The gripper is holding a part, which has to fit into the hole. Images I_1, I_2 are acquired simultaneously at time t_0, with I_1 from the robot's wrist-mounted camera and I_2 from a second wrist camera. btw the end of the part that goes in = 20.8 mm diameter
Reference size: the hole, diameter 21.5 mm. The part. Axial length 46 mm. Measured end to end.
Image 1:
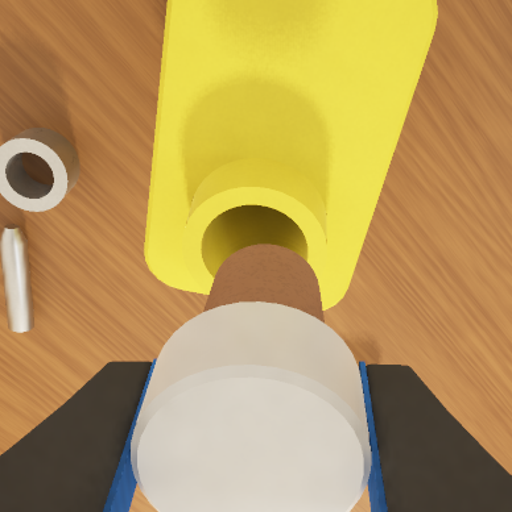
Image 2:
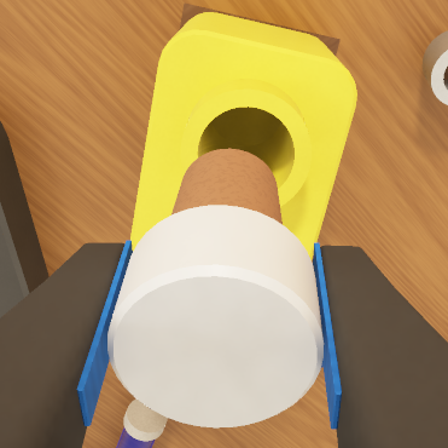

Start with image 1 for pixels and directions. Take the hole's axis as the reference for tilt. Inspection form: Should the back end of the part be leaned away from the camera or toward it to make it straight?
The back end should be leaned 9° away from the camera.

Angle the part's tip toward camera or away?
toward

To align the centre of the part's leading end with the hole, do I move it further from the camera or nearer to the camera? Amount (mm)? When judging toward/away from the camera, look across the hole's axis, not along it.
further, 2.9 mm

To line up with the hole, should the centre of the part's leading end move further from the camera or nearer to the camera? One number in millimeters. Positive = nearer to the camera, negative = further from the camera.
-2.9

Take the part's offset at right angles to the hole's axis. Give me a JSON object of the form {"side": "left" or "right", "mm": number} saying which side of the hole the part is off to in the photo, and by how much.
{"side": "right", "mm": 3.0}

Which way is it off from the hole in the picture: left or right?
Right
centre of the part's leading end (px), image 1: (266, 293)
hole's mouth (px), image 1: (254, 252)
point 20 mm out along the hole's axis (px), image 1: (247, 314)
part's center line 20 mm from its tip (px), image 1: (260, 354)
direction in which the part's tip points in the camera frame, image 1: [0.01, -0.52, 0.85]
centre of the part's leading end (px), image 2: (229, 192)
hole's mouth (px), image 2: (246, 155)
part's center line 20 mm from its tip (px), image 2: (224, 250)
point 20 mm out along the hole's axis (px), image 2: (246, 185)
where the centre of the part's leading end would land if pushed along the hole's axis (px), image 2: (231, 166)
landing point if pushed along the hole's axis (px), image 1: (270, 242)
